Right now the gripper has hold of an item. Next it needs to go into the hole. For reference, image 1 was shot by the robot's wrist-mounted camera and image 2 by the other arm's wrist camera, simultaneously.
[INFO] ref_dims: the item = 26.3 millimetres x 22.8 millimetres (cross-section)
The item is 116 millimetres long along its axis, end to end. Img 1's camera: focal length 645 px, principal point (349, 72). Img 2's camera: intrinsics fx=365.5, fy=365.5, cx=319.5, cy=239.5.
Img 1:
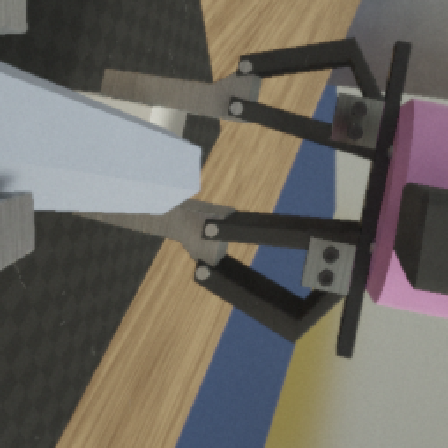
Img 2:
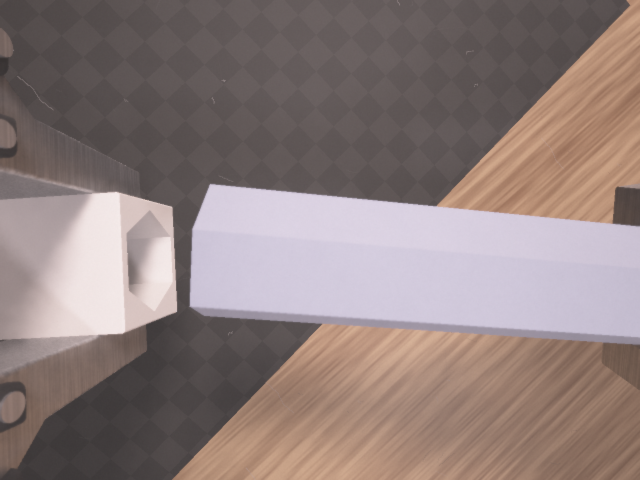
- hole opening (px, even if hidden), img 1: (101, 145)
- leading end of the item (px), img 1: (164, 170)
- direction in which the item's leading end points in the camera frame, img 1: [0.08, 0.23, 0.97]
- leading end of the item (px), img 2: (207, 252)
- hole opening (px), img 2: (152, 260)
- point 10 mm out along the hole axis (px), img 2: (188, 258)
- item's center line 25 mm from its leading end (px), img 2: (334, 262)
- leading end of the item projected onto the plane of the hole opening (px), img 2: (78, 259)
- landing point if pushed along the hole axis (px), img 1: (183, 164)
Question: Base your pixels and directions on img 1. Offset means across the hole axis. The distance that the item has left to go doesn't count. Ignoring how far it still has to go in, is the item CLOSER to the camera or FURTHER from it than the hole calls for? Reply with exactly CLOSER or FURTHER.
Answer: CLOSER
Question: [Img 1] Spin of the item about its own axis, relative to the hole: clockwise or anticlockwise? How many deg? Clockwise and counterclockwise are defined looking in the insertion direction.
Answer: 13 degrees anticlockwise
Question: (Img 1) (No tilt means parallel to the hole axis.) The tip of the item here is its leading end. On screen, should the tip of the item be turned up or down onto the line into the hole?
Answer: up
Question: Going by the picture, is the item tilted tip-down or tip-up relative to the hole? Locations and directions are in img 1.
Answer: tip-down
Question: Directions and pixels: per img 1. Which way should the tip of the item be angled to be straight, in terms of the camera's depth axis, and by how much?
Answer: Away from the camera, 4°
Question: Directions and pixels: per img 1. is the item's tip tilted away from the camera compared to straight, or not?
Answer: no
